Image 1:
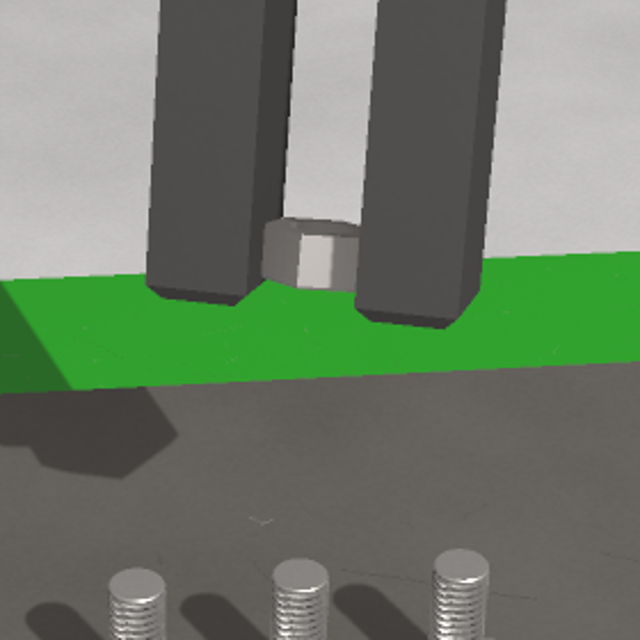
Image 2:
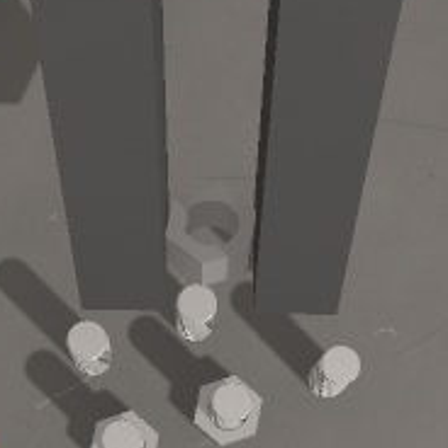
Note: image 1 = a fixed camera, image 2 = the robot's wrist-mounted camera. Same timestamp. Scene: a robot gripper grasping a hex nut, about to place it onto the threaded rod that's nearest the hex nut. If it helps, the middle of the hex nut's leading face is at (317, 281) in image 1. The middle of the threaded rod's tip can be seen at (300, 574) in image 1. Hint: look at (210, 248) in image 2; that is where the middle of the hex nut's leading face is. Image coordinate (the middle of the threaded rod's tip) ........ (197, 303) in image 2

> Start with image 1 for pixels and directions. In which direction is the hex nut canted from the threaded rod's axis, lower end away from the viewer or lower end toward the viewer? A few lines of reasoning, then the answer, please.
If it were straight, the hex nut would be seen about 60° from end-on
It's seen about 80° from end-on
Its tail end leans 80 - 60 = 20° away from the viewer, so its lower end points toward the viewer
Answer: toward
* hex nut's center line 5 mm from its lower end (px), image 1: (322, 228)
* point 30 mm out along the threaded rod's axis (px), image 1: (309, 321)
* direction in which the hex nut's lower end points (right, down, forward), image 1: [-0.09, 0.95, 0.30]
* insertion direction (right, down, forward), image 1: [-0.03, 0.79, 0.61]
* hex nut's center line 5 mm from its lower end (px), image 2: (211, 223)
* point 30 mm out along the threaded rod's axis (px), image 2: (203, 254)
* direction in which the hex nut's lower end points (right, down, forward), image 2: [-0.04, 0.42, 0.91]
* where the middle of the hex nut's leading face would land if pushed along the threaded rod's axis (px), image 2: (201, 306)
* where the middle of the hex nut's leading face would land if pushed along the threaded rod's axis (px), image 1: (306, 577)

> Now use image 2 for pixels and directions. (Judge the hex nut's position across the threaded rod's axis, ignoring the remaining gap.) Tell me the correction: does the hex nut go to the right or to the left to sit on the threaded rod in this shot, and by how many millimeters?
To the left, 0.7 millimeters
